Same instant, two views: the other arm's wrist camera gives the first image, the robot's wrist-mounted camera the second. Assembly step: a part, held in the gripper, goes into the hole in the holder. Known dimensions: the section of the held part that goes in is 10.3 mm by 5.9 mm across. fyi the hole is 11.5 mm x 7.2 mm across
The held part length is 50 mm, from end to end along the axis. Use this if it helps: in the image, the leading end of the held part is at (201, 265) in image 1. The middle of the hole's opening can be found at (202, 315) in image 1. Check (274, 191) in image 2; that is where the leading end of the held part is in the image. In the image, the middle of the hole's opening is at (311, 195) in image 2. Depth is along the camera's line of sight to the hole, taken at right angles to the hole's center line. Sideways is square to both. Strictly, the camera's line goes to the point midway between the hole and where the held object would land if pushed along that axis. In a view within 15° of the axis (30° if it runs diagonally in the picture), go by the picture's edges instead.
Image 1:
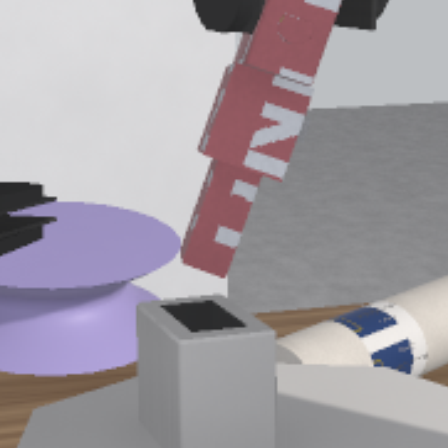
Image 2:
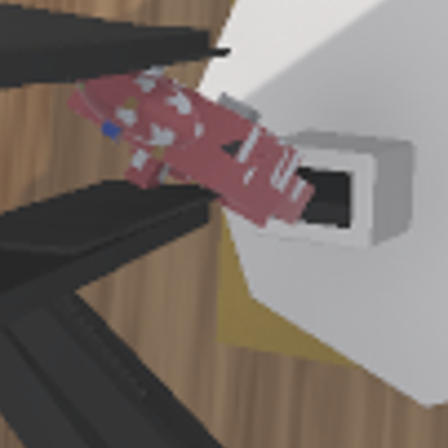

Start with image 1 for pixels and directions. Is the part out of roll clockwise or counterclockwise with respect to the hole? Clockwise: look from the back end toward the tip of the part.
Clockwise
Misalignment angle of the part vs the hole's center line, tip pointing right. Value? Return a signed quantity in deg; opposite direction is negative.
-20.1
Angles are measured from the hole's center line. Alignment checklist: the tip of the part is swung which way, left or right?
left
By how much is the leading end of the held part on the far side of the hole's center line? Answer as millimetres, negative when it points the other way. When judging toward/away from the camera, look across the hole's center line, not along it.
+3.1
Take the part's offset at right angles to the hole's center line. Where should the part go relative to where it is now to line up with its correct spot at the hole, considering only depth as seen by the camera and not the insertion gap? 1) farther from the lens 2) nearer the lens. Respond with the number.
2
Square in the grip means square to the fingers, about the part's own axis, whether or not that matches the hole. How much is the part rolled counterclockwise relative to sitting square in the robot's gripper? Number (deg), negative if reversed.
-23.2
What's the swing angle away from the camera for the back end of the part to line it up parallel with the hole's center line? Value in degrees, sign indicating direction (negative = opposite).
-6.7
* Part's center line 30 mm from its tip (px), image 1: (275, 56)
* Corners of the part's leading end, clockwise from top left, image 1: (180, 252), (218, 266), (224, 278), (182, 263)
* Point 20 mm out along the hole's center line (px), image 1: (199, 167)
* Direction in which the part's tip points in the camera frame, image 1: [-0.33, 0.94, 0.03]
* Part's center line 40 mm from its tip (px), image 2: (153, 112)
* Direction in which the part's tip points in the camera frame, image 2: [0.38, 0.36, 0.85]
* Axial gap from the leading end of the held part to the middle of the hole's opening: 6.0 mm
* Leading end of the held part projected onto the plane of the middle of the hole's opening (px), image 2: (292, 185)
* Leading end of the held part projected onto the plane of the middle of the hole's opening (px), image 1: (202, 308)
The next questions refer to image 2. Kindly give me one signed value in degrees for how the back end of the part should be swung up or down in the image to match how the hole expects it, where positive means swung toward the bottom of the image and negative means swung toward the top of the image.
+18.5°
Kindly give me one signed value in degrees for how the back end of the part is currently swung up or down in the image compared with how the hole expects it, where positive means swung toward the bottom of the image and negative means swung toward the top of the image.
-18.5°
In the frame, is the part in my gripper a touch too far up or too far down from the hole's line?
up
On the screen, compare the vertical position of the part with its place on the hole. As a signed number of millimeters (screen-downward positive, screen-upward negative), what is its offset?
-2.2 mm
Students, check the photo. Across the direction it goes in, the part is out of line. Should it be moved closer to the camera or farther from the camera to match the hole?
Closer
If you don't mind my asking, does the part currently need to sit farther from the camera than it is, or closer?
closer
